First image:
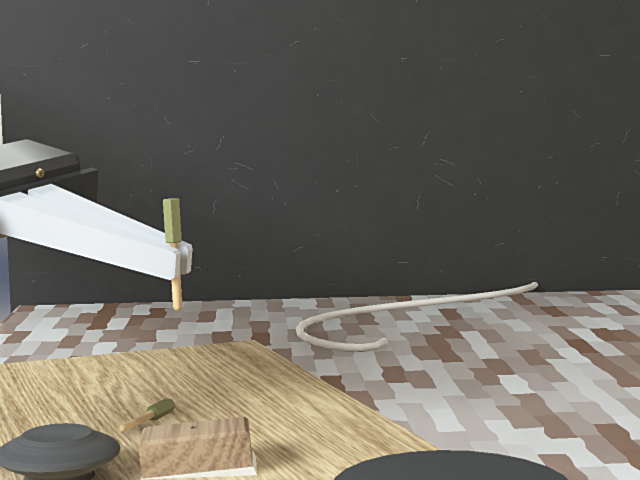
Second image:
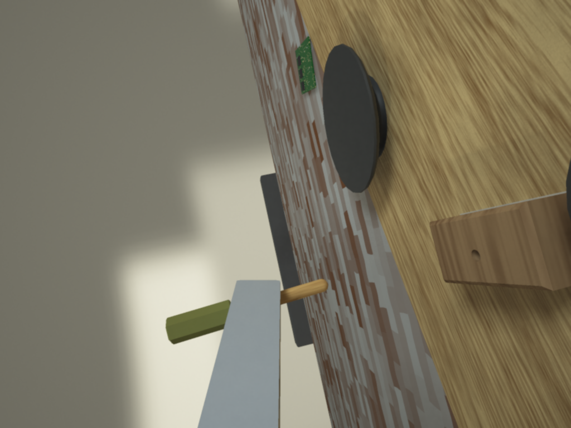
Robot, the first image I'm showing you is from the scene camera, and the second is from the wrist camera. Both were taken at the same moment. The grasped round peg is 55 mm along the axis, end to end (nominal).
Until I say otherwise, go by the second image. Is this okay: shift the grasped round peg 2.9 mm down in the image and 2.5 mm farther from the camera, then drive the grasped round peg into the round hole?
No. Swing the grasped round peg's tail end 3 deg up in the image and 3 deg closer to the camera, pivoting on its leading end. Then make that move, and slide it straight in.
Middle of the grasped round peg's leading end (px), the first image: (177, 310)
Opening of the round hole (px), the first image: (195, 427)
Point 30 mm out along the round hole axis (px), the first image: (188, 369)
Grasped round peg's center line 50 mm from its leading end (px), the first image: (171, 209)
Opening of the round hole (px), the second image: (475, 255)
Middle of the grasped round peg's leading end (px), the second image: (327, 283)
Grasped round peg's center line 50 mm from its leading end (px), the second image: (185, 326)
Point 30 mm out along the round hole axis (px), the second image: (405, 272)
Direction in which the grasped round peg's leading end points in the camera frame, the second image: [0.96, -0.25, 0.15]
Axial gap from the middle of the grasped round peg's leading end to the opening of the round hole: 60.8 mm
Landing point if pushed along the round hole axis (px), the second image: (477, 247)
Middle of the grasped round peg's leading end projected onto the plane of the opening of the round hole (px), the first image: (190, 429)
